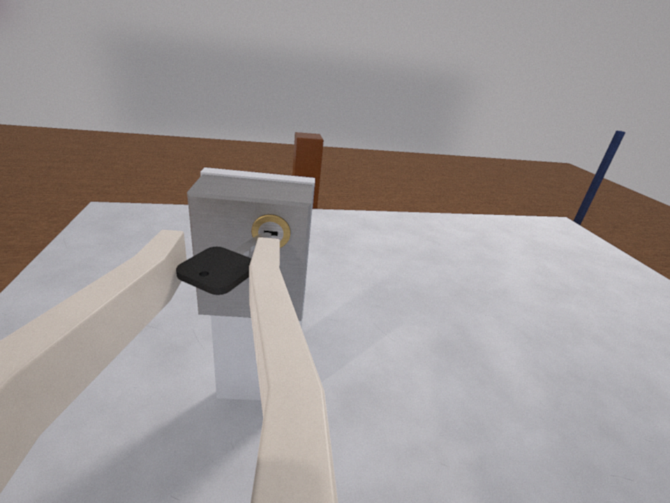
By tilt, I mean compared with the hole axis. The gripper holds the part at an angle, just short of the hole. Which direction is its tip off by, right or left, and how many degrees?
Right, 27 degrees
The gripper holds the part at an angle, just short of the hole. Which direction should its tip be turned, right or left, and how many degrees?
Left, 27 degrees
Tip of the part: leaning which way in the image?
Right
